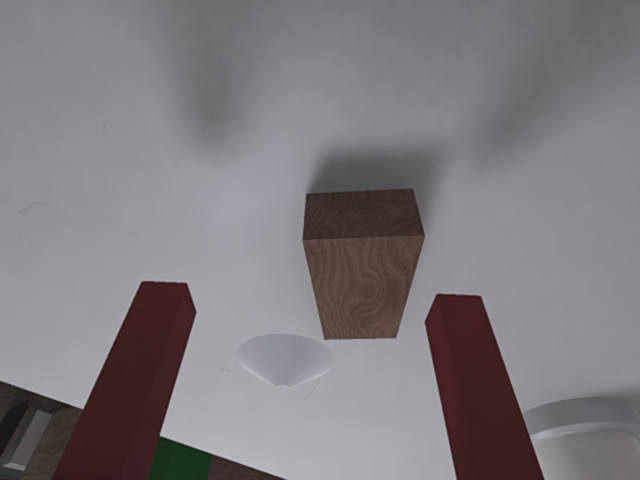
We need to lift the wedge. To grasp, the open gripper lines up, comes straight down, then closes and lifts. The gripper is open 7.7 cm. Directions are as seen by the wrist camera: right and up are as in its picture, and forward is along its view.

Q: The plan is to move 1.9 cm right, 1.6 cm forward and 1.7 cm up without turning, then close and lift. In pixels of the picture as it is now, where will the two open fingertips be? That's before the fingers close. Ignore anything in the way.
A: (260, 242) and (468, 252)

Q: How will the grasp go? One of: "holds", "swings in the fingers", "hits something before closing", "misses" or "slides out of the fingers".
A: holds
